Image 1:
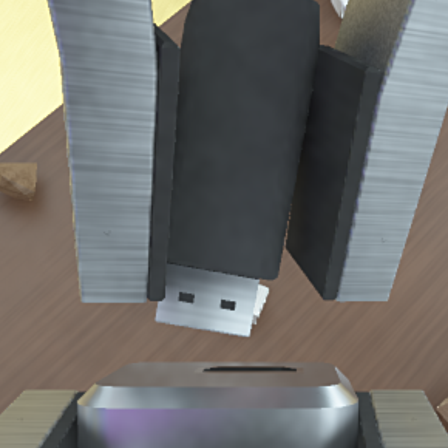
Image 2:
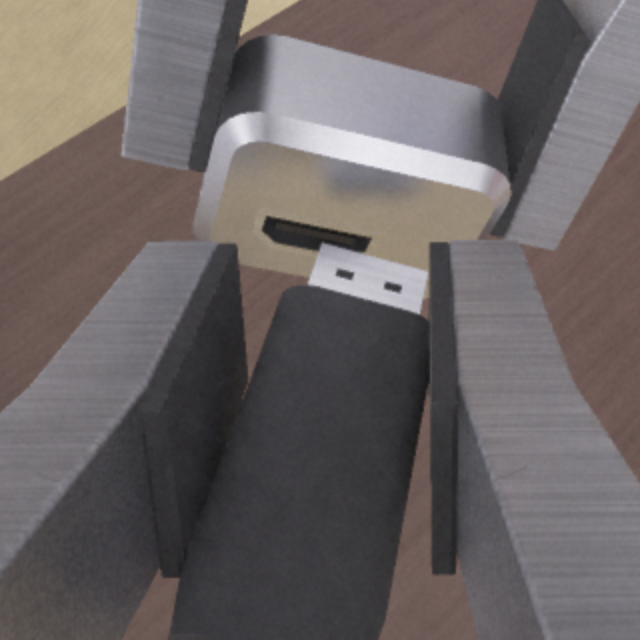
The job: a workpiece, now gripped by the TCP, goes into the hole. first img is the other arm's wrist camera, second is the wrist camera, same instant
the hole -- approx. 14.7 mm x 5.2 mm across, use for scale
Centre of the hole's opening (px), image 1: [250, 369]
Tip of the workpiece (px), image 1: [202, 327]
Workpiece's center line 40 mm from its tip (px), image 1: [249, 56]
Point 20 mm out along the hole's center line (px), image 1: [249, 243]
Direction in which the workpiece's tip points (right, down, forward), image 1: [-0.18, 0.98, 0.12]
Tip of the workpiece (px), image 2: [372, 267]
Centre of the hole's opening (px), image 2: [315, 238]
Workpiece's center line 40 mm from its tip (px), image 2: [289, 574]
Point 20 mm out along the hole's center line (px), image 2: [303, 365]
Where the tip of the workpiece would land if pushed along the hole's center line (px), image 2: [373, 225]
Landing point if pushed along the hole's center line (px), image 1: [203, 374]
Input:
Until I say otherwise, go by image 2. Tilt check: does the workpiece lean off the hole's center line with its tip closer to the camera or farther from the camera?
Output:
Farther
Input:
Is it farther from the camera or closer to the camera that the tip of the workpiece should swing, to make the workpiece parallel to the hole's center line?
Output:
Closer
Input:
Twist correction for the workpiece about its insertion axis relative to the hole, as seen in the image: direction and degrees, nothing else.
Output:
clockwise 7°
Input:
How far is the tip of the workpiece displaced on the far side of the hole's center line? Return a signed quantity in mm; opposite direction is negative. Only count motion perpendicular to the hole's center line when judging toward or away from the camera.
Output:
-3.3
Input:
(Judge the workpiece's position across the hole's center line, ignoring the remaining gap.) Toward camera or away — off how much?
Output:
3.3 mm toward the camera.
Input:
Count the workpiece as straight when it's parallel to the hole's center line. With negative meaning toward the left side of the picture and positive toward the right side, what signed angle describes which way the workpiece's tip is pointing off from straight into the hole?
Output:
+10°
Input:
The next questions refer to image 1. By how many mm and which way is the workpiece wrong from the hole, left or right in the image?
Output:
7.3 mm left
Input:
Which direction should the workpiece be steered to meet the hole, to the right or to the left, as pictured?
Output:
It should be steered to the right.
